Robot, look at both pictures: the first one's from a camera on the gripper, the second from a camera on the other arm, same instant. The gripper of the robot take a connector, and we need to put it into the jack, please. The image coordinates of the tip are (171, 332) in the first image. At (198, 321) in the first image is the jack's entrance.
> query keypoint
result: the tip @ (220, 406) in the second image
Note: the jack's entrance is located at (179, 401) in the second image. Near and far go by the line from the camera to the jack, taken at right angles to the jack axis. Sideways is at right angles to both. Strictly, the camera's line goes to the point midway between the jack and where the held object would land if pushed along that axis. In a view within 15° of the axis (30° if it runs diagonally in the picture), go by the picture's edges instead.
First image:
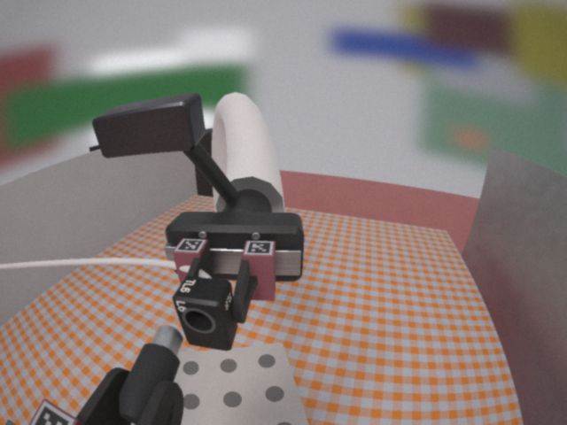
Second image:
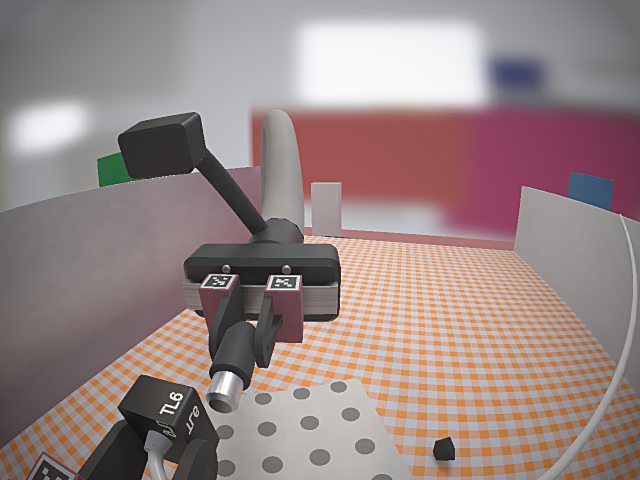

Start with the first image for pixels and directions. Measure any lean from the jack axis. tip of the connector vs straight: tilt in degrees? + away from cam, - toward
+2°

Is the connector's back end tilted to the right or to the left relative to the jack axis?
Right

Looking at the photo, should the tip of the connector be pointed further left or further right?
It should be pointed further right.

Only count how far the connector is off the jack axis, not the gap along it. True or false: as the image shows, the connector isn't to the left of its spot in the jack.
False

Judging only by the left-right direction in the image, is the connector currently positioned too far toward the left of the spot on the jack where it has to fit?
Yes

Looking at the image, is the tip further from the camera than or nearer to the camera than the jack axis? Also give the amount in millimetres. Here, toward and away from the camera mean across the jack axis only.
Further, 10.6 mm

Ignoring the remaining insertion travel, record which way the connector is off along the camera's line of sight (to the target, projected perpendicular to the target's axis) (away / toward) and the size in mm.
Away, 10.6 mm

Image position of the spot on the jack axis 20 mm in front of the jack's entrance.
(182, 357)

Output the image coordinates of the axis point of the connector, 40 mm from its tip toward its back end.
(138, 410)

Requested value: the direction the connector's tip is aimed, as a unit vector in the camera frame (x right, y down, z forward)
[0.00, -0.36, 0.93]

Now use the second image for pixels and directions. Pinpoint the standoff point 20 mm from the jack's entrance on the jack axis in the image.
(200, 363)

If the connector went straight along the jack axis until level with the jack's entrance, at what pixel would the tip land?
(215, 417)

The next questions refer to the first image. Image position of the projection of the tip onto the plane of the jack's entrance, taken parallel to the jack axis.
(176, 324)
